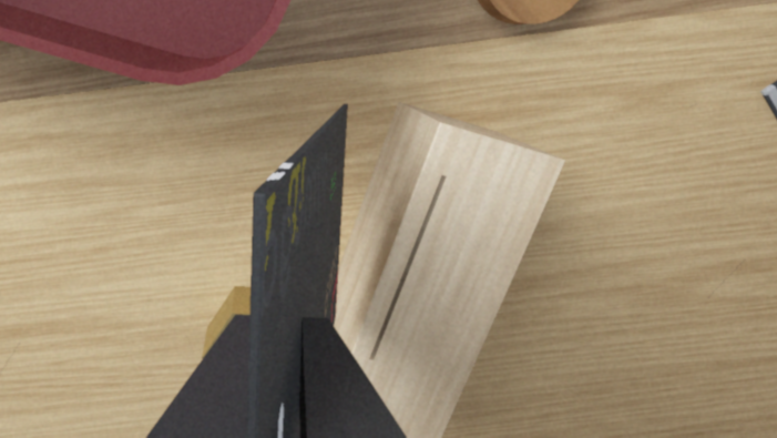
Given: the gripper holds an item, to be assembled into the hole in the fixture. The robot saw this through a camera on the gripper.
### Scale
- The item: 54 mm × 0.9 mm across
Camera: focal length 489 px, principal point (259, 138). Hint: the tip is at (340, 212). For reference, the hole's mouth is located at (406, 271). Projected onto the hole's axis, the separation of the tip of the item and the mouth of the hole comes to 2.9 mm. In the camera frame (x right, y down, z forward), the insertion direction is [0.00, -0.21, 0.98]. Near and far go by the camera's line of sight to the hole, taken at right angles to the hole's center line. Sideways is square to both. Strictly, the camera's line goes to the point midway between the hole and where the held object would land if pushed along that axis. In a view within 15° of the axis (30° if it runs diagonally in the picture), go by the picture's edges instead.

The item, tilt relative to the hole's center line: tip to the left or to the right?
Right
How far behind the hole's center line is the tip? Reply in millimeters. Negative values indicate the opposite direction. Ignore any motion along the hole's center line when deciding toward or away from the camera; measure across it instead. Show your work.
Tip at (340, 212), hole at (406, 271)
Gap along the axis ≈ 2.9 mm
Pushed straight in, it lands at (338, 208)
Its miss has a component of 87.1 px toward the viewer
Scale that way ≈ 3.62 px/mm
Offset = 87.1 / 3.62 = 24.1 mm
Answer: -24.1
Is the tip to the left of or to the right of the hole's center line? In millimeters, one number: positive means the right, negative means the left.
-7.5
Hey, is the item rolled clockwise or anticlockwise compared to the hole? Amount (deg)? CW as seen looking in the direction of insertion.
Anticlockwise, 15°
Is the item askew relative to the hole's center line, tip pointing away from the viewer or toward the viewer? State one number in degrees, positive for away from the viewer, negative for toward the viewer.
10
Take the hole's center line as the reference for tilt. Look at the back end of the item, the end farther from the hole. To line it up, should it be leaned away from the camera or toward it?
Away
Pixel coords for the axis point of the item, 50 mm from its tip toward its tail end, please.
(312, 309)
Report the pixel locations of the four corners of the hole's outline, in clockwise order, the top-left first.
(440, 178), (445, 179), (374, 357), (370, 356)
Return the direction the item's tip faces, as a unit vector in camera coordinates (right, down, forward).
[0.24, -0.14, 0.96]
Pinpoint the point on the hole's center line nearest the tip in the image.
(409, 277)
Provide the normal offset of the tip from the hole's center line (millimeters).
25.2 mm
